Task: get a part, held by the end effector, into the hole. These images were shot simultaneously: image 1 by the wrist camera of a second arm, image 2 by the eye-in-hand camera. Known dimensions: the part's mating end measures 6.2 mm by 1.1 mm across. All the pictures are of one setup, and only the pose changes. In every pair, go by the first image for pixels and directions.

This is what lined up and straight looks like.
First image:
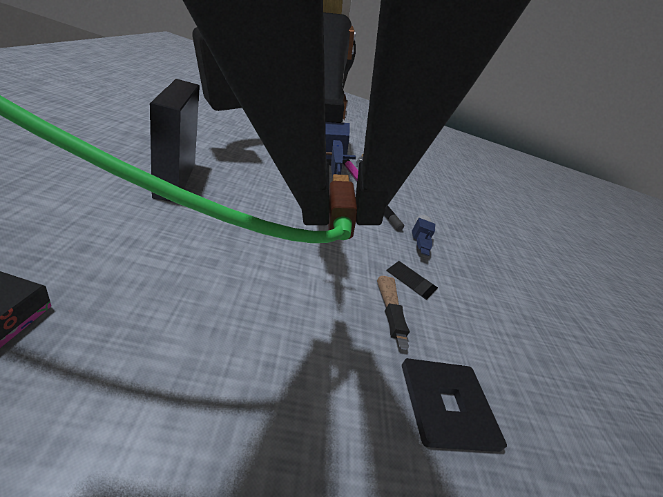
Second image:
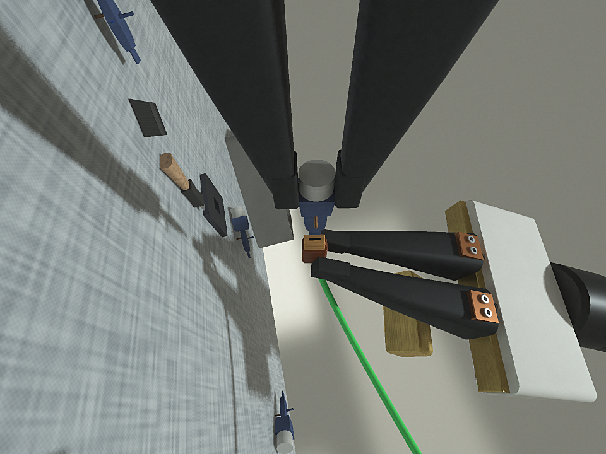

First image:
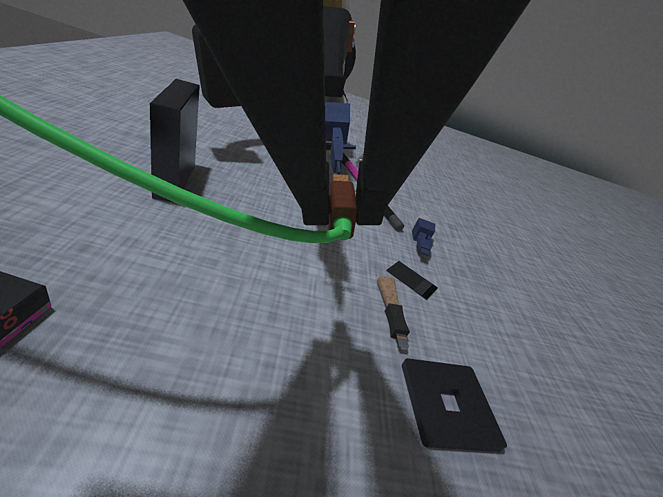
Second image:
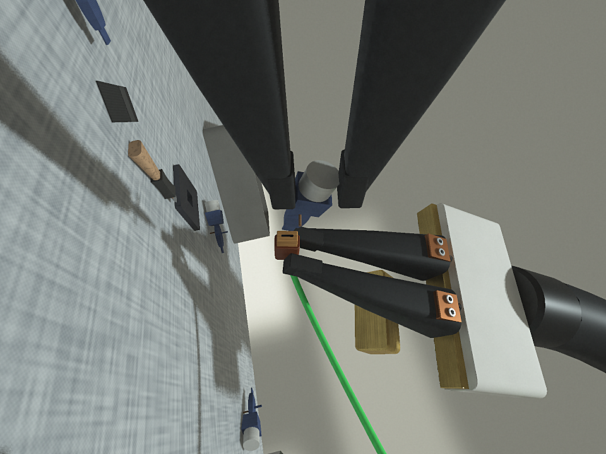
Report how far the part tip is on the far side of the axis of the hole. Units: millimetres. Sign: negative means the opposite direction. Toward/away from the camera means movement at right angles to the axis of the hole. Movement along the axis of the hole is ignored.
0.0
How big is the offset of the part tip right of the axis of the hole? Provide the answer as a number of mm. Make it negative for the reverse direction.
0.0
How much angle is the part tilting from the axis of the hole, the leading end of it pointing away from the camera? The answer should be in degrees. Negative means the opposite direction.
15
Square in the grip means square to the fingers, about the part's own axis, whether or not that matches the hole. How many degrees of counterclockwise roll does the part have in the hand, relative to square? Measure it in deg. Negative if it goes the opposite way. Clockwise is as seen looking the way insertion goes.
0
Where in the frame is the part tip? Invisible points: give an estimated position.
[338, 177]
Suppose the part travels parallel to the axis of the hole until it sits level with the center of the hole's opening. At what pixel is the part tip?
[339, 186]
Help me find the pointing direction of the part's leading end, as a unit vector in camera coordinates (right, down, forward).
[0.03, 0.85, -0.53]

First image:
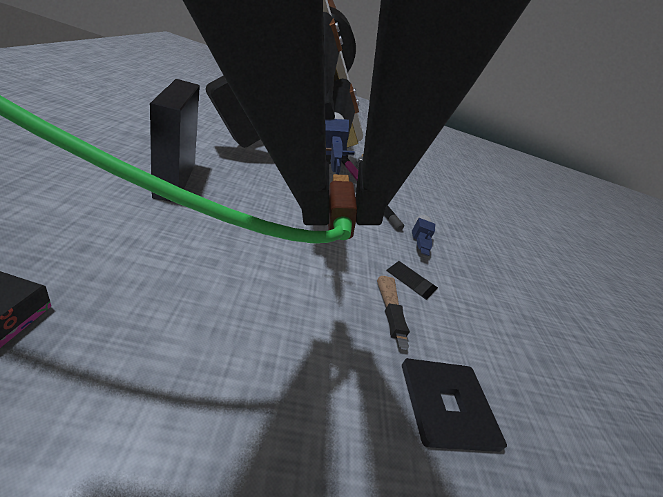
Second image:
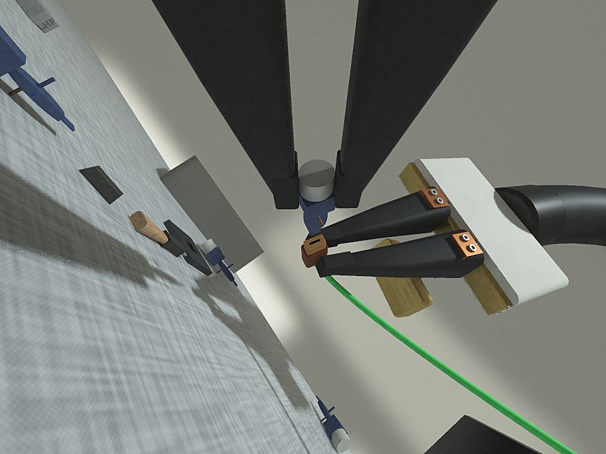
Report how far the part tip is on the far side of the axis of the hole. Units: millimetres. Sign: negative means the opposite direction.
0.0
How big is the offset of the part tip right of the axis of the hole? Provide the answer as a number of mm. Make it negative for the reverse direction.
0.0
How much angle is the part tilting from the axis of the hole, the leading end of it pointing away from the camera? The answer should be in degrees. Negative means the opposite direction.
0
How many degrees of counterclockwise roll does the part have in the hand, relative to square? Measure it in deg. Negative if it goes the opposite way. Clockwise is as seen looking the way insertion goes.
23
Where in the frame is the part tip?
[338, 172]
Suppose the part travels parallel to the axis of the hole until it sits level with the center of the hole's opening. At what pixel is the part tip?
[339, 186]
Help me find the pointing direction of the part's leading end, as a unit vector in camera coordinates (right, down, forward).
[0.03, 0.68, -0.73]

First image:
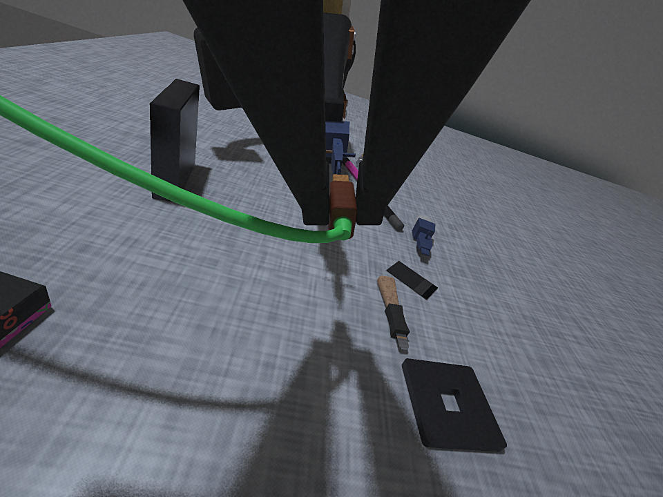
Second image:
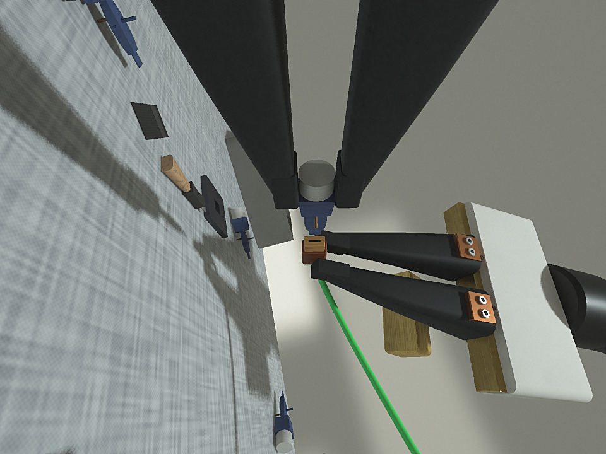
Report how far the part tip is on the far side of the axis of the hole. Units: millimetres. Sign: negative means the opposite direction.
0.0
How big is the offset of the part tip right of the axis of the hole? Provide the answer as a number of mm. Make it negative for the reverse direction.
0.1
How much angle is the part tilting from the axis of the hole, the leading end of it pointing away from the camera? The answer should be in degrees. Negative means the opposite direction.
0
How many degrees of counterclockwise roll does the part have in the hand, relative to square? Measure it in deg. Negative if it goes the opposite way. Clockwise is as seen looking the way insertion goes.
0
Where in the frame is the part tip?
[338, 175]
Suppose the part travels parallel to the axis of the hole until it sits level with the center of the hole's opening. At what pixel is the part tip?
[339, 186]
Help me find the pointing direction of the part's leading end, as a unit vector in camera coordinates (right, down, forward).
[0.03, 0.68, -0.73]

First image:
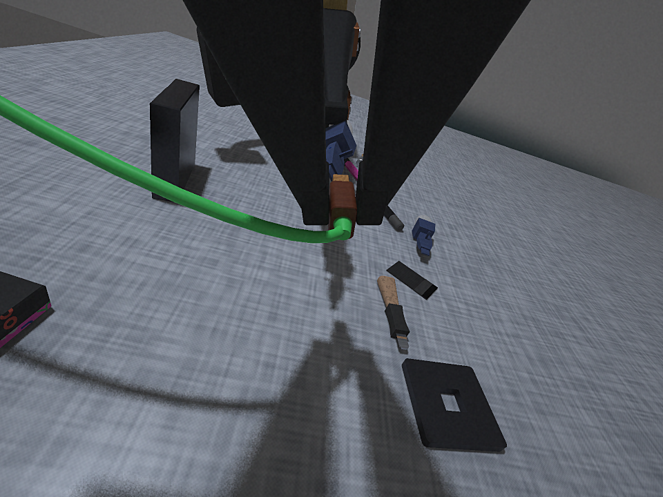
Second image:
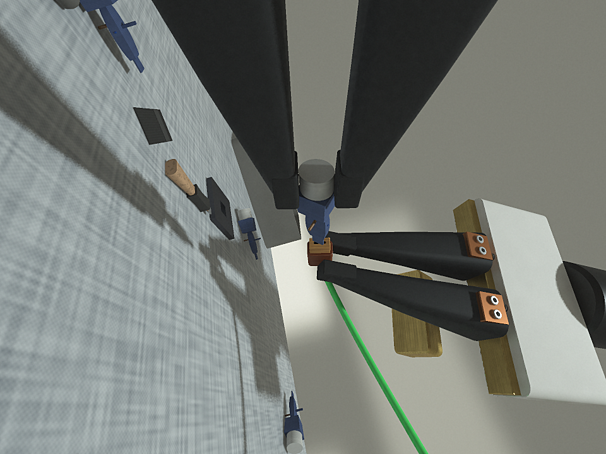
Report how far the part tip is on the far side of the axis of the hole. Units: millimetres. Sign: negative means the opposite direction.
0.5
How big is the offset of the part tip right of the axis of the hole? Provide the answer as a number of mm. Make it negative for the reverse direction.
-3.2
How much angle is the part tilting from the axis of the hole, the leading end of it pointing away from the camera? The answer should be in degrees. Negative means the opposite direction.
-1
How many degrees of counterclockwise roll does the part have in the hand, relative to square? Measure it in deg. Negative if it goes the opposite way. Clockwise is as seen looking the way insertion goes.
-30
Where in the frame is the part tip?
[331, 178]
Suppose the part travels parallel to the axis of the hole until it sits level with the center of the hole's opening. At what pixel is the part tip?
[331, 188]
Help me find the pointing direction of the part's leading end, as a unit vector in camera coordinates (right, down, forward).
[-0.10, 0.67, -0.73]

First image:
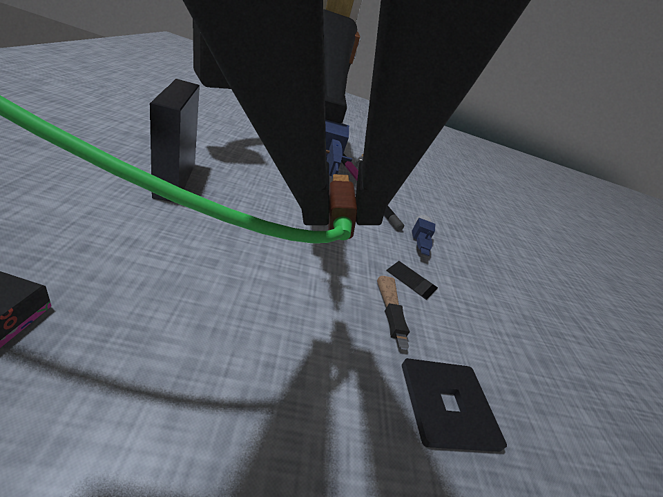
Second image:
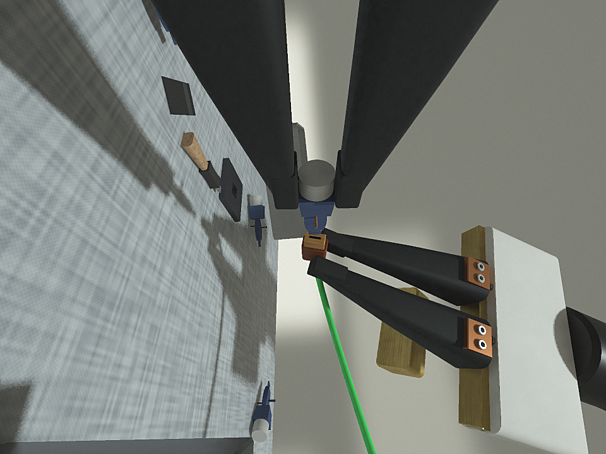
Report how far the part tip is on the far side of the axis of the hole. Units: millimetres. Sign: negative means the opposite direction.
-0.2
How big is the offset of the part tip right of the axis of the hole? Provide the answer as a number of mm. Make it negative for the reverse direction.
-1.3
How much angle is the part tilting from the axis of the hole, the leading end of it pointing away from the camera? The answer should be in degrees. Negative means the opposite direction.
0
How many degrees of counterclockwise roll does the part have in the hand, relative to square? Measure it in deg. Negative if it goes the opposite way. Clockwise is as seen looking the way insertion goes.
1
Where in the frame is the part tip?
[335, 176]
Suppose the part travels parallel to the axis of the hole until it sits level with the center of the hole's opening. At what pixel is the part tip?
[336, 186]
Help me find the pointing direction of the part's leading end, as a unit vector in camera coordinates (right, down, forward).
[0.03, 0.68, -0.73]
